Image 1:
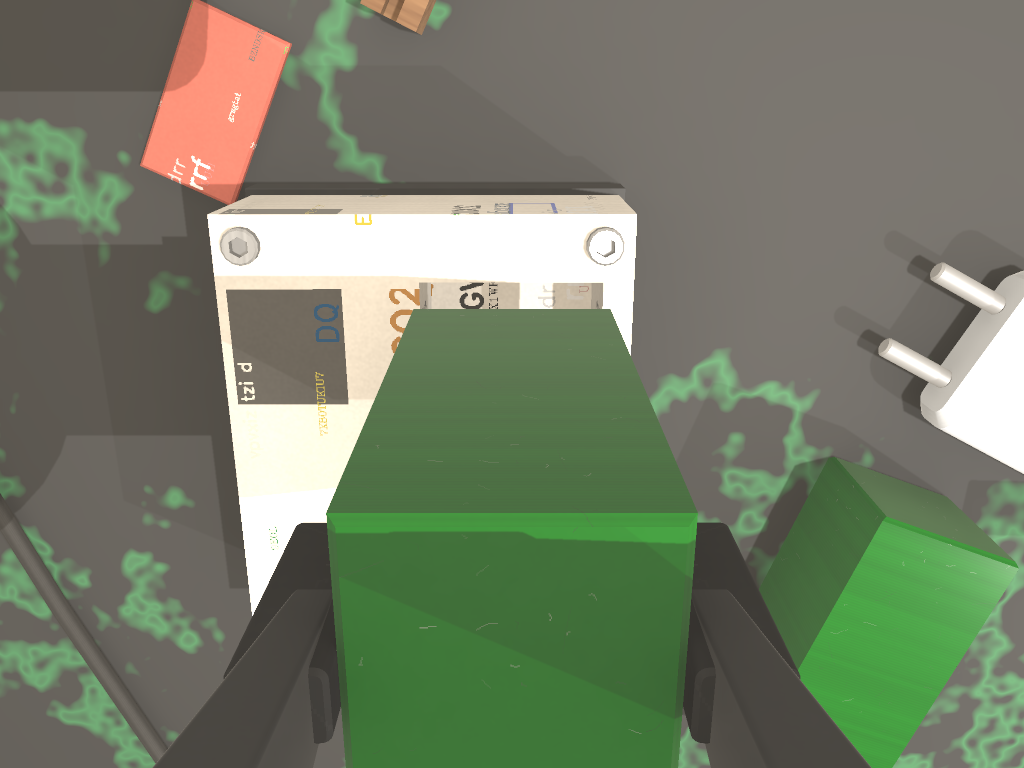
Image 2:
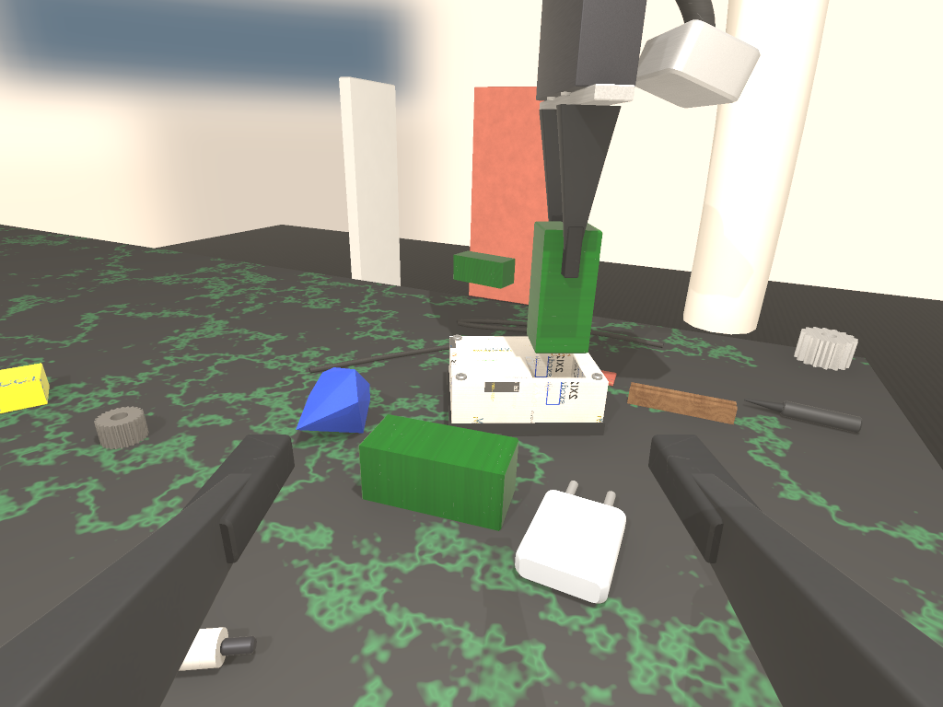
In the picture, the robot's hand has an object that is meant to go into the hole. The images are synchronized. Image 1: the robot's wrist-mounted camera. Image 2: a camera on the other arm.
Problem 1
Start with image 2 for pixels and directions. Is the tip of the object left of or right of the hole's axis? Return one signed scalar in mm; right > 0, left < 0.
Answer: -0.1
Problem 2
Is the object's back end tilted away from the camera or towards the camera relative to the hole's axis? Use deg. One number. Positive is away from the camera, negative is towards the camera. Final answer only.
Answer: 0
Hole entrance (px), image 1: [511, 370]
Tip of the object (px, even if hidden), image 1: [511, 399]
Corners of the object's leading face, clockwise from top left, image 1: [419, 312], [604, 312], [598, 480], [425, 480]
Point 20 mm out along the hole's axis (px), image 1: [511, 407]
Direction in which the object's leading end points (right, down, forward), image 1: [0.00, -0.33, 0.94]
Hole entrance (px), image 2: [553, 366]
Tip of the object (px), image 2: [555, 344]
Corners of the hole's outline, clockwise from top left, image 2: [523, 356], [573, 356], [586, 377], [532, 377]
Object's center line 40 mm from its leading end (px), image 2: [561, 281]
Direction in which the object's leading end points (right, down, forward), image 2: [-0.02, 0.92, 0.39]
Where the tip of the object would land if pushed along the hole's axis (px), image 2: [553, 366]
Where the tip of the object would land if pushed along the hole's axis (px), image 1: [511, 370]
